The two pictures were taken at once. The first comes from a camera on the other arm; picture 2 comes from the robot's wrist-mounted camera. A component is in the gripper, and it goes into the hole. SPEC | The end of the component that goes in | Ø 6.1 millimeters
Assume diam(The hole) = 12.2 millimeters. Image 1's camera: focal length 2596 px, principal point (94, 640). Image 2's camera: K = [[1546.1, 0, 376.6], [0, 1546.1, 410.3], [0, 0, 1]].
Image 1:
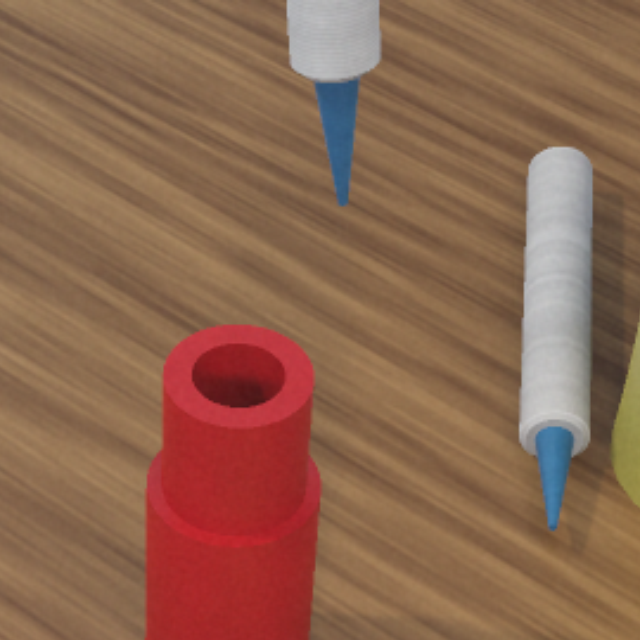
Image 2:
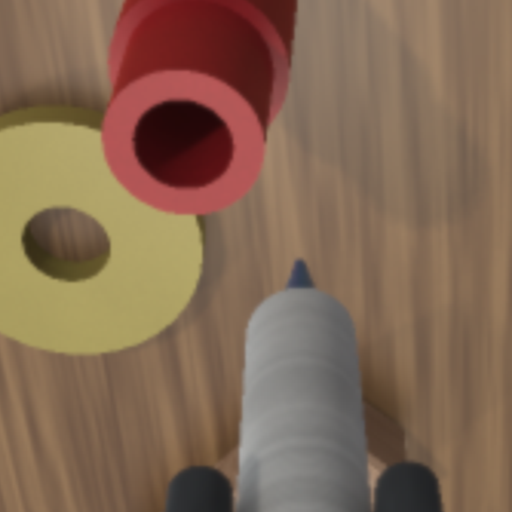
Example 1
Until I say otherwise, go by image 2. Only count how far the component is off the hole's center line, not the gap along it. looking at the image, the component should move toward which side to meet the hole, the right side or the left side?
the left side
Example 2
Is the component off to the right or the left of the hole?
It's off to the right.
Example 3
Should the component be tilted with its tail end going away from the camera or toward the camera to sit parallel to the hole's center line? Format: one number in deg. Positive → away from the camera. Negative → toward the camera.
11
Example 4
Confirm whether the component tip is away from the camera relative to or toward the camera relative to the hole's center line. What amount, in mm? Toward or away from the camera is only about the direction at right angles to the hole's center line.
0 mm
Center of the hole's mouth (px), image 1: (238, 375)
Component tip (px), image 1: (343, 203)
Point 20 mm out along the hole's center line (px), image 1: (243, 255)
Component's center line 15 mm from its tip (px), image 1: (337, 94)
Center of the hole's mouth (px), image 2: (183, 145)
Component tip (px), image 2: (300, 263)
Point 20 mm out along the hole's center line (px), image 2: (164, 233)
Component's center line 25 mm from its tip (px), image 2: (301, 360)
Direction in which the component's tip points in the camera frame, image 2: [-0.05, -0.46, 0.89]
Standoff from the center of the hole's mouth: 21 mm
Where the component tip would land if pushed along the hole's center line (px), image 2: (307, 167)
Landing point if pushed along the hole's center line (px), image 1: (332, 331)
